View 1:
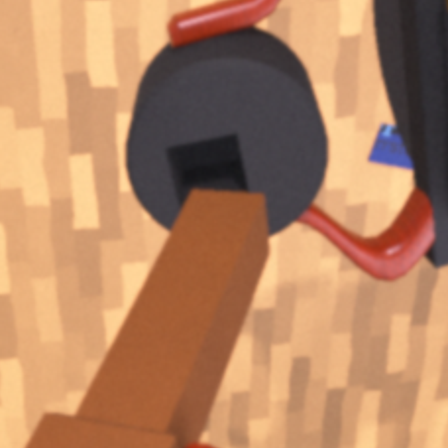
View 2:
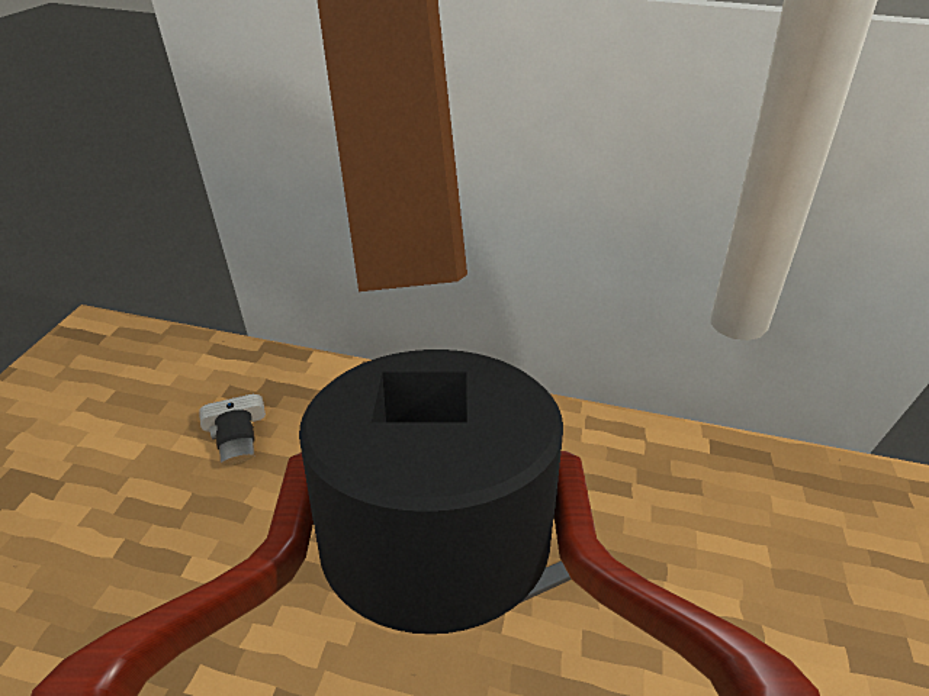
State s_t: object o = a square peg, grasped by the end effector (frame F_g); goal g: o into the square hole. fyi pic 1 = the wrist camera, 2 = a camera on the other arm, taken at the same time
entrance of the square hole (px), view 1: (208, 174)
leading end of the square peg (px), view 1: (232, 221)
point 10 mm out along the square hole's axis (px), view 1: (207, 196)
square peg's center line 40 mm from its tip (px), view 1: (158, 386)
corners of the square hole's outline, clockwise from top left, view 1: (164, 148), (237, 133), (250, 198), (180, 212)
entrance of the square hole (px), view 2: (422, 395)
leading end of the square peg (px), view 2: (416, 282)
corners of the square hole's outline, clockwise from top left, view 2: (382, 371), (466, 371), (467, 422), (371, 422)
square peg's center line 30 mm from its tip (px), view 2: (389, 58)
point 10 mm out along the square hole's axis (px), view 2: (420, 343)
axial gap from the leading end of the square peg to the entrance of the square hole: 22.4 mm
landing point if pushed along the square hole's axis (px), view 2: (421, 411)
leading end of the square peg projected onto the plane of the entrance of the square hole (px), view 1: (229, 168)
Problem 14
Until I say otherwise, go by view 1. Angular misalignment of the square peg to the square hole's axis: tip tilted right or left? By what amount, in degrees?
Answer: right, 17 degrees
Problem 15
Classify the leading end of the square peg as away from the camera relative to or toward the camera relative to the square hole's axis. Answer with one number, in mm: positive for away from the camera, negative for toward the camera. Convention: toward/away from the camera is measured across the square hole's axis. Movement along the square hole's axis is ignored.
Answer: -1.0
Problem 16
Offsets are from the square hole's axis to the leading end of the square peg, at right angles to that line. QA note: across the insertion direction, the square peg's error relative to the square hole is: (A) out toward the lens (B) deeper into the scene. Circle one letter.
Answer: A
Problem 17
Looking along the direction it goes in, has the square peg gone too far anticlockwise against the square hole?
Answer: No
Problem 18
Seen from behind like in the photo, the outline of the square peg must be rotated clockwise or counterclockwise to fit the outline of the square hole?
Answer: counterclockwise
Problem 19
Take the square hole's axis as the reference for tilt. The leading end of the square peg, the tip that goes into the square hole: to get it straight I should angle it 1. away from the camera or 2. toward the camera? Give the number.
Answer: 1
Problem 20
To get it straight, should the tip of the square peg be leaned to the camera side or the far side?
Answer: Lean it 10° to the far side.
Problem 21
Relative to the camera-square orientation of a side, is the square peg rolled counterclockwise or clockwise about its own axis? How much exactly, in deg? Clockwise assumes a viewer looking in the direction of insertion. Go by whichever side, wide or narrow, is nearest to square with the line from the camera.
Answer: counterclockwise, 25 degrees
